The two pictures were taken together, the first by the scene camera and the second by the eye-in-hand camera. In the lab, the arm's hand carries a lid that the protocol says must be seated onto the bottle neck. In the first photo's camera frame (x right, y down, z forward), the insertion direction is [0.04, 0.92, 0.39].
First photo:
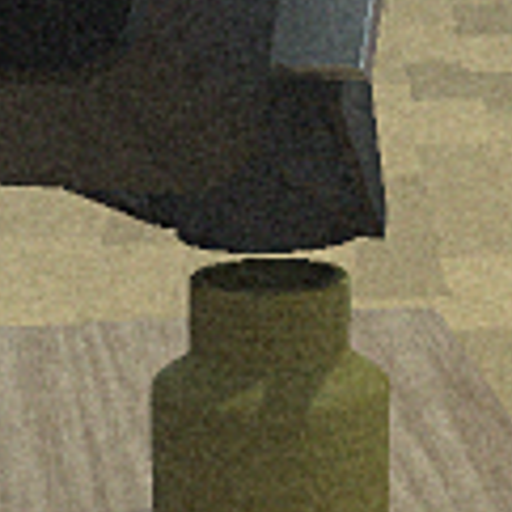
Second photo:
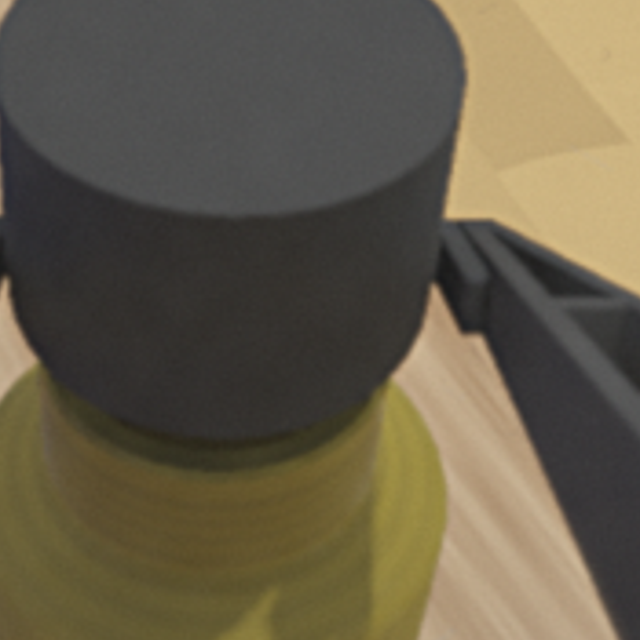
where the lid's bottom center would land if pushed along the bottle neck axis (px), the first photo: [268, 275]
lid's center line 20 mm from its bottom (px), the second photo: [227, 101]
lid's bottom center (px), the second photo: [218, 275]
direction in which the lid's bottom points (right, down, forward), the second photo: [-0.03, 0.81, 0.59]
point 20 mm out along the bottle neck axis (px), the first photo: [268, 176]
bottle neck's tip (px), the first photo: [268, 274]
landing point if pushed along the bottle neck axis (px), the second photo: [215, 339]
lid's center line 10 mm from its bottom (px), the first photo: [267, 184]
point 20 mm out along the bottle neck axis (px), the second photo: [223, 176]
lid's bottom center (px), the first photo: [268, 233]
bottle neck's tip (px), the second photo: [215, 337]
